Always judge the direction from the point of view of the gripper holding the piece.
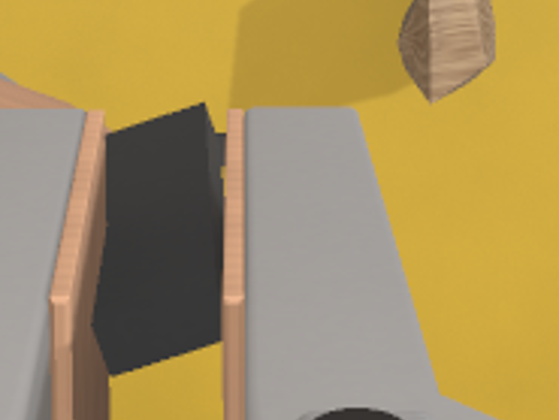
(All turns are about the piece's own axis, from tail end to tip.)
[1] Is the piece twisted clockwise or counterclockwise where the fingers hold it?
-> Counterclockwise
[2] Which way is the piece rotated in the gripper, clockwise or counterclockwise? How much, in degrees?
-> 18° counterclockwise
